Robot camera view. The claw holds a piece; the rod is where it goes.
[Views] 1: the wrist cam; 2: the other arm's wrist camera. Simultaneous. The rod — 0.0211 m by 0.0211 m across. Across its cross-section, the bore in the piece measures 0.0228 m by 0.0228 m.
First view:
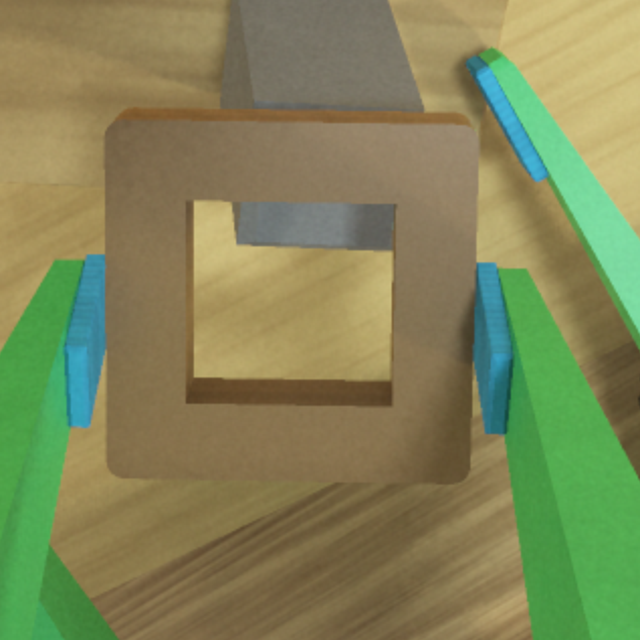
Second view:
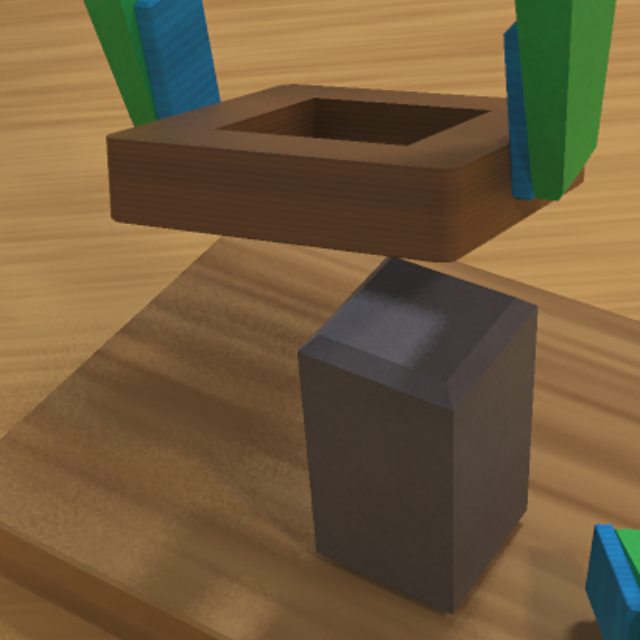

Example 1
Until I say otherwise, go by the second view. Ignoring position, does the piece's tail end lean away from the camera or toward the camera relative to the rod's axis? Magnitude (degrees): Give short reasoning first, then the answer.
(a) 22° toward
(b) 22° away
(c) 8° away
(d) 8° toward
If it were straight, the piece would be seen about 55° from end-on
It's seen about 77° from end-on
Its tail end leans 77 - 55 = 22° away from the camera, so its leading end points toward the camera
Answer: b
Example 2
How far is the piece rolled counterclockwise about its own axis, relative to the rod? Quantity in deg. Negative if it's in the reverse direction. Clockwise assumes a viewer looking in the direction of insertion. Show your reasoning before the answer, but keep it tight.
Across its leading end, its midline runs from [204, 184] to [527, 218]
Matched to the rod, that would run from [213, 181] to [520, 222]
So it's rolled about 6° counterclockwise
Answer: 6
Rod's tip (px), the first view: [331, 187]
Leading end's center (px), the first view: [292, 283]
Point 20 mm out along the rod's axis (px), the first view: [351, 282]
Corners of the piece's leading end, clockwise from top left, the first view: [116, 106], [473, 112], [464, 454], [118, 449]
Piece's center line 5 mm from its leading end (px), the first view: [291, 294]
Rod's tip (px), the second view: [418, 315]
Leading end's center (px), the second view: [356, 200]
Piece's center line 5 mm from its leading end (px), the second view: [356, 156]
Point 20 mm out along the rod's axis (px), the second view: [415, 176]
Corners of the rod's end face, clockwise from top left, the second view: [393, 256], [516, 297], [446, 381], [319, 334]
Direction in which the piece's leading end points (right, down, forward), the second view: [0.02, 0.94, 0.34]
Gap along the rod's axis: 16.6 mm
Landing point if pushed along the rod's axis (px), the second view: [362, 313]
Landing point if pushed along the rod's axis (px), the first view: [279, 204]
